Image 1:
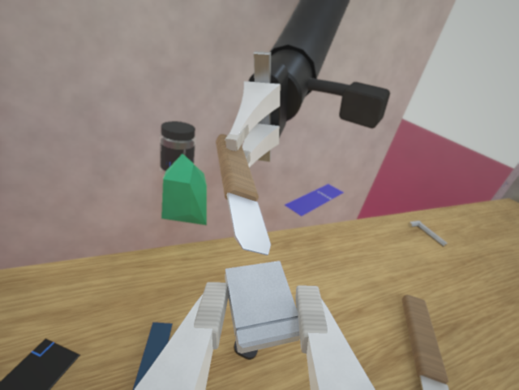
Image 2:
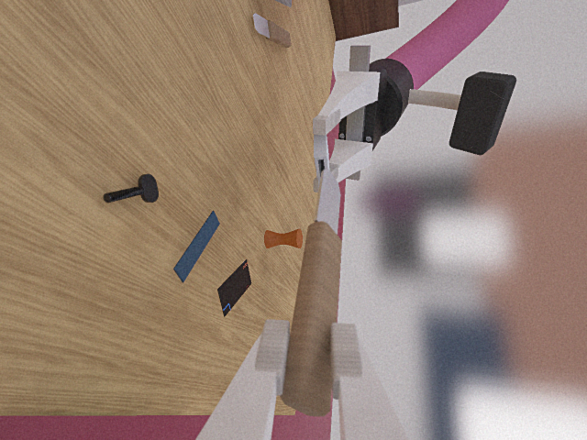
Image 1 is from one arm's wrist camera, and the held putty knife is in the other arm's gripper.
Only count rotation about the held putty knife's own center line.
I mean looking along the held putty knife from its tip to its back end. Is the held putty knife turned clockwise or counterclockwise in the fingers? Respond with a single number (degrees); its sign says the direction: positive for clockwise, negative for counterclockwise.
31.8
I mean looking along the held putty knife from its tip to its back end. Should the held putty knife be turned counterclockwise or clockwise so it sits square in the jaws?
counterclockwise
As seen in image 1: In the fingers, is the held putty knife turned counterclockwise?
no
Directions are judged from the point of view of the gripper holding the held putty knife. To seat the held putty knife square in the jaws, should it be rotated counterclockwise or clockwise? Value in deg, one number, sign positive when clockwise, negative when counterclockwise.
31.8
